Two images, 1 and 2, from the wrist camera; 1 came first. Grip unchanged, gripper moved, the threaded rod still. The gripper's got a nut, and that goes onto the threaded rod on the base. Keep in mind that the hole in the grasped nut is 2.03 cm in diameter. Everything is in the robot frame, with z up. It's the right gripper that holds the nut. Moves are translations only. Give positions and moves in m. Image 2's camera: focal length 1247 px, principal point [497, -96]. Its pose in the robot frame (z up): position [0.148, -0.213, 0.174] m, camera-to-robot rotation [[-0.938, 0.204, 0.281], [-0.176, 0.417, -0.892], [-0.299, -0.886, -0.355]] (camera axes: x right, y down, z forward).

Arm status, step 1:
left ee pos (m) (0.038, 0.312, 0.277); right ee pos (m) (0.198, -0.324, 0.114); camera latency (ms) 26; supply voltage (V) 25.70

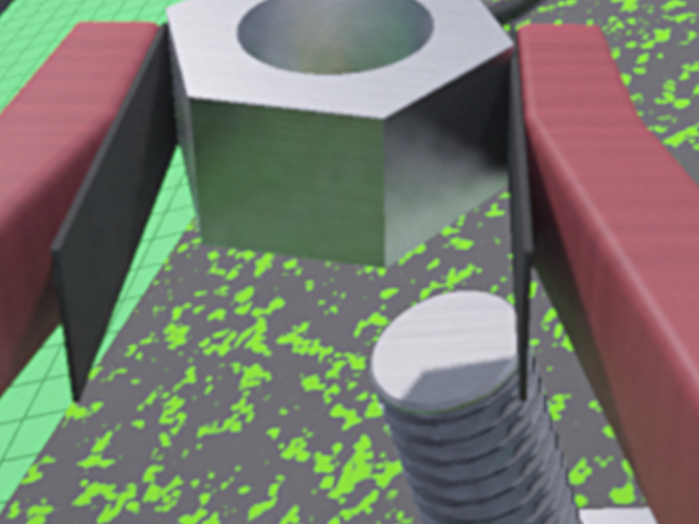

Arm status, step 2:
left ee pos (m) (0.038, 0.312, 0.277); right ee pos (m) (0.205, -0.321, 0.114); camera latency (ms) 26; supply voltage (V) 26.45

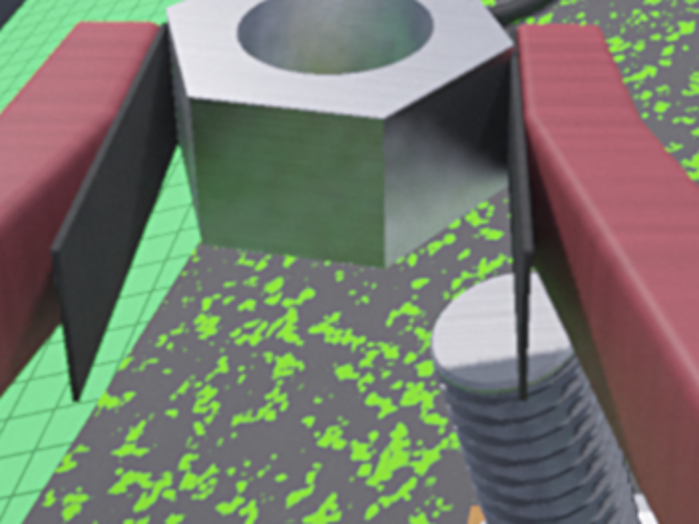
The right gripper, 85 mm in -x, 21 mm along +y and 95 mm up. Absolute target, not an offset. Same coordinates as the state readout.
(0.120, -0.300, 0.209)
